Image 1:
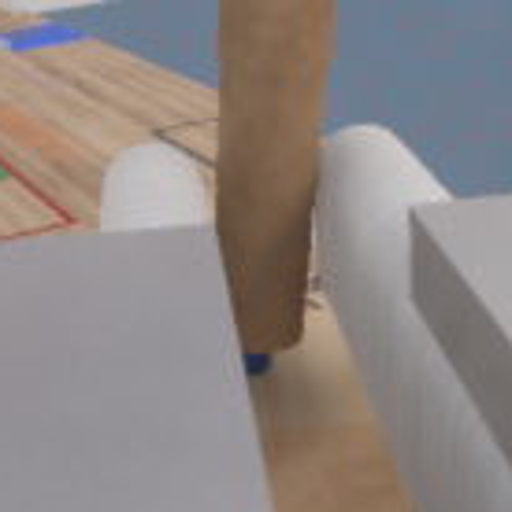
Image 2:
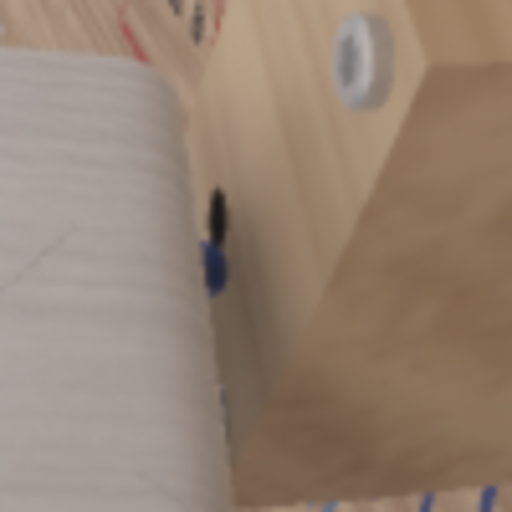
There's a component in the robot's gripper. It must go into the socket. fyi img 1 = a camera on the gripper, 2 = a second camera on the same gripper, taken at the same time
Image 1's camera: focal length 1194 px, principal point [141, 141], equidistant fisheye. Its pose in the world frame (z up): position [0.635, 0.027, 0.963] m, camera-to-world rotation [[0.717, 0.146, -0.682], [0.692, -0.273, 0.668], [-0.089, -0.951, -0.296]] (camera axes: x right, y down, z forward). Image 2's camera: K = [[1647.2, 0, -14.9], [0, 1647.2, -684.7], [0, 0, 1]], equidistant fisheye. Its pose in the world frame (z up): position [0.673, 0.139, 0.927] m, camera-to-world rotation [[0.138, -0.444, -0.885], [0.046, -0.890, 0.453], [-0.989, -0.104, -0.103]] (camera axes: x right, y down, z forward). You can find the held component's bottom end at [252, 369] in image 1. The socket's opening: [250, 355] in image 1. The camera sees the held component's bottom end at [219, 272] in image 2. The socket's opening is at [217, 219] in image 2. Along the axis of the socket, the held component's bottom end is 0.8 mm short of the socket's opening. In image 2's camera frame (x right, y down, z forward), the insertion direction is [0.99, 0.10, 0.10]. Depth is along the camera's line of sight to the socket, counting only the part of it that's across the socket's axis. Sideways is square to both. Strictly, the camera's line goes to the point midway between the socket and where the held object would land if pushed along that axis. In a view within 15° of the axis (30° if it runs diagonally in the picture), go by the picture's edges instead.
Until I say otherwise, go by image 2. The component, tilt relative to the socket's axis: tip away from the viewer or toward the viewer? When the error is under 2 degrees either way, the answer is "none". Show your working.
If it were straight, the component would be seen about 74° from end-on
It's seen about 68° from end-on
Its tail end leans 74 - 68 = 6° toward the viewer, so its tip points away from the viewer
Final answer: away
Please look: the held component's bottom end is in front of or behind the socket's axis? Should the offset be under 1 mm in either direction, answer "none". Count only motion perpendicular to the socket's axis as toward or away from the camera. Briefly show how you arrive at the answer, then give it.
Image 2: tip at [219, 272], socket at [217, 219]
Image 1: tip at [252, 369], socket at [250, 355]
Let g be the gap along the axis, d the offset away from image 2's camera, and s the offset downward in image 2
s ≈ 4.1 mm
In image 2 it looks -0.2 mm out along the axis: 0.96 g + 0.27 d = -0.2
In image 1 it looks 0.2 mm across the axis (right is positive): -0.81 d - 0.58 s = 0.2
Solving: g = 0.7 mm, d = -3.2 mm
Final answer: in front
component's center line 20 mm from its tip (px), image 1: [264, 220]
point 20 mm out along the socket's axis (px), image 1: [241, 210]
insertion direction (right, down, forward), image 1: [0.09, 0.95, 0.30]
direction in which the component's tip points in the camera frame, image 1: [-0.03, 0.95, 0.31]
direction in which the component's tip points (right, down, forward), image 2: [0.97, 0.21, 0.15]
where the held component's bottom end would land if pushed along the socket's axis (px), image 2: [229, 271]
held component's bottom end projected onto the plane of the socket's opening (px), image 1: [253, 374]
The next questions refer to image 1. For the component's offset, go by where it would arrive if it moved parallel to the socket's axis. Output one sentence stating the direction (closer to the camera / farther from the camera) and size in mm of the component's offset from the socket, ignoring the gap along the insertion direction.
The component is 5.2 mm closer to the camera.
